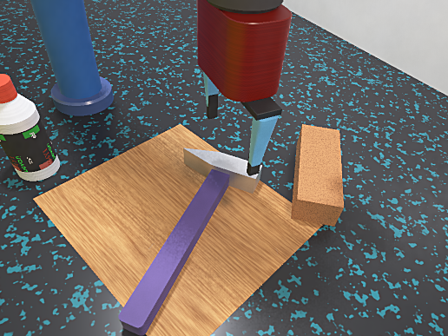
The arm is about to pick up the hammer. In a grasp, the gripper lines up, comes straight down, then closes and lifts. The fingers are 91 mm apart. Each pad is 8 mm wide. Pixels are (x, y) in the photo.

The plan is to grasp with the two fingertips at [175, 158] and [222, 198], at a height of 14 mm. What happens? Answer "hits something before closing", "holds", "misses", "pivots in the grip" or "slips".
holds
